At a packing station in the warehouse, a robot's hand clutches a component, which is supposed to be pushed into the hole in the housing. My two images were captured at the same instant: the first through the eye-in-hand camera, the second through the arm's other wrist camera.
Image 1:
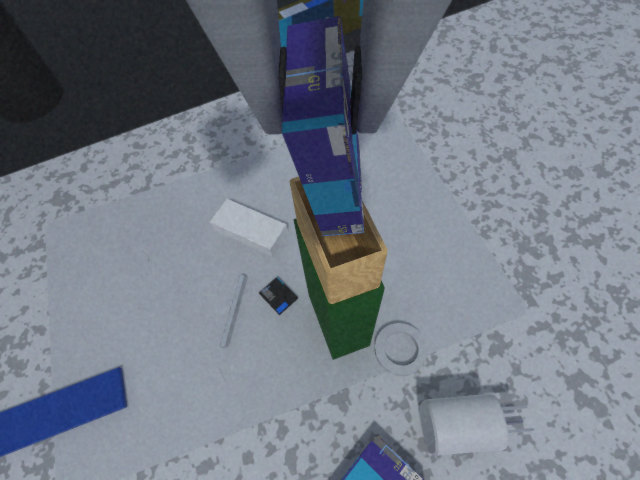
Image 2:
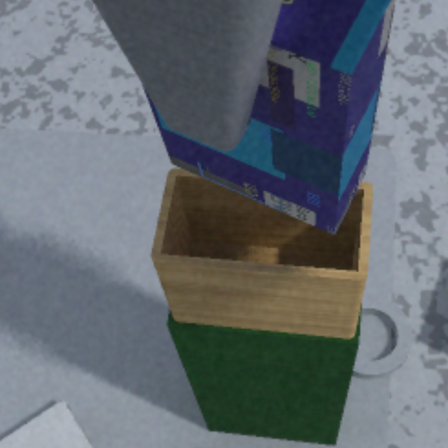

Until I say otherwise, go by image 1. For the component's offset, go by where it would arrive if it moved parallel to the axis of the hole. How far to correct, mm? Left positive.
2.7 mm
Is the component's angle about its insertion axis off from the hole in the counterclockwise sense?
No.
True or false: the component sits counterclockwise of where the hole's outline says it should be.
False.
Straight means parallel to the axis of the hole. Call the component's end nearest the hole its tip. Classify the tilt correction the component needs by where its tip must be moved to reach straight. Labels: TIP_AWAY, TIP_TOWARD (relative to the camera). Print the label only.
TIP_TOWARD
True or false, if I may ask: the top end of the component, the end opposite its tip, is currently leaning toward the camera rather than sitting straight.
True
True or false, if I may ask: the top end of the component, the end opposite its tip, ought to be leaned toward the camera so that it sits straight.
False
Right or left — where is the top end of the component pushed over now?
It is pushed over to the left.
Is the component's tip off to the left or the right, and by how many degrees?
The right, 8°
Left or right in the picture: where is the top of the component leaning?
Left
